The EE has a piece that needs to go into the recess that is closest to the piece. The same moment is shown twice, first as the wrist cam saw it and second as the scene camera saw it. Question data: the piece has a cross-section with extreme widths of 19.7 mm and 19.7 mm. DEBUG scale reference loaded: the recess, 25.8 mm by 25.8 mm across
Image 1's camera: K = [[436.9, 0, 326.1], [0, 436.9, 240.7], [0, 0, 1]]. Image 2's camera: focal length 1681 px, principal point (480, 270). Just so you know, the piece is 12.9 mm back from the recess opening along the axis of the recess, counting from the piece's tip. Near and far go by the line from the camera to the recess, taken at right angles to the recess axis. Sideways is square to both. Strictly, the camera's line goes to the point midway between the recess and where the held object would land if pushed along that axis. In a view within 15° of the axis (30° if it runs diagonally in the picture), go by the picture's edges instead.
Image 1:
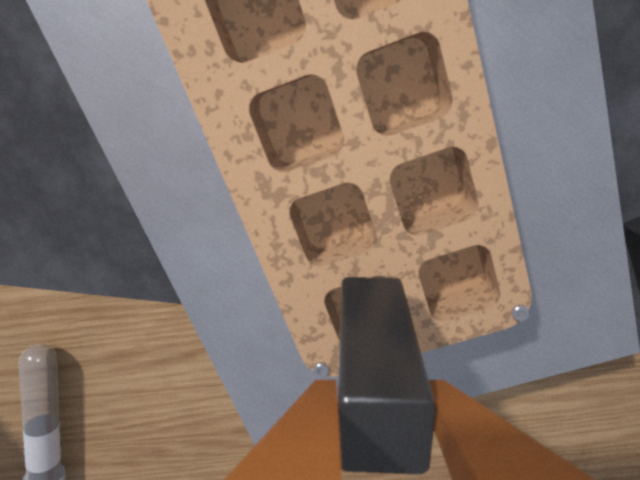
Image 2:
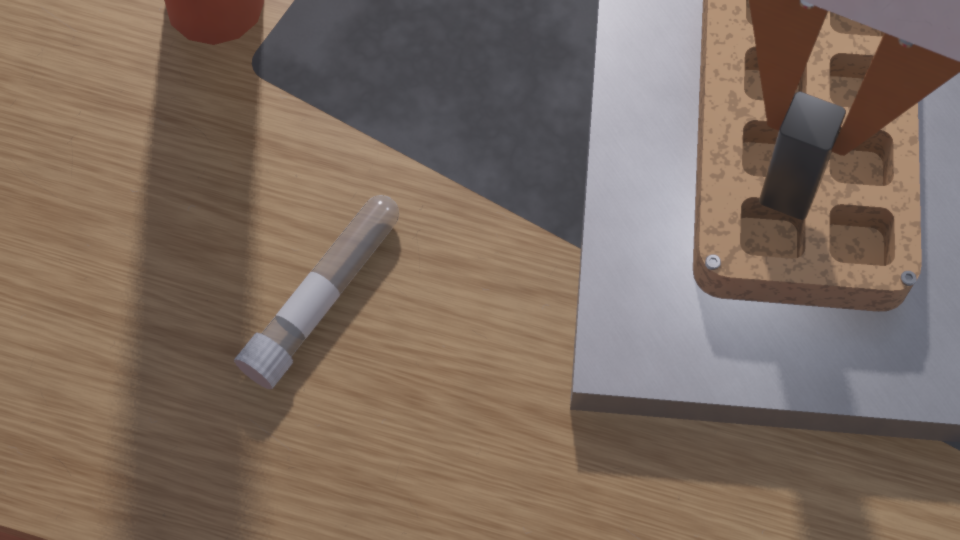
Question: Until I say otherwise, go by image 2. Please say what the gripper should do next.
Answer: Turn the piece 19° counterclockwise, as seen from its rear end. Move the piece 10 mm closer to the camera. Then slide it straight in.
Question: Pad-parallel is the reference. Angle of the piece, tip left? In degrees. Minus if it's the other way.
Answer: -3
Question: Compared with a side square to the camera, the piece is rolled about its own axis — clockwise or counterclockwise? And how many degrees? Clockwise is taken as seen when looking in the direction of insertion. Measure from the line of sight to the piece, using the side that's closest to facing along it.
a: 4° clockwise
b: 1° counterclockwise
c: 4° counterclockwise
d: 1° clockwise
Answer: a
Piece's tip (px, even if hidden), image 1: (370, 303)
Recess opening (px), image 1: (365, 312)
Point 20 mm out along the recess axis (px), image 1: (369, 343)
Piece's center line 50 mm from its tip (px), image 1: (382, 412)
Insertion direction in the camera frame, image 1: [0.02, -0.34, 0.94]
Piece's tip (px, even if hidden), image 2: (789, 192)
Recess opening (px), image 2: (773, 227)
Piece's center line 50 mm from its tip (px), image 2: (809, 130)
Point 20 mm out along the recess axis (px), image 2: (781, 205)
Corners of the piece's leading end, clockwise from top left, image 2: (775, 164), (820, 181), (804, 220), (758, 203)
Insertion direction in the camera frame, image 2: [-0.01, 0.41, 0.91]
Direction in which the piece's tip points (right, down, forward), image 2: [0.02, 0.41, 0.91]
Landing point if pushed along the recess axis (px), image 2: (783, 206)
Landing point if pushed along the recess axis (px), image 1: (368, 286)
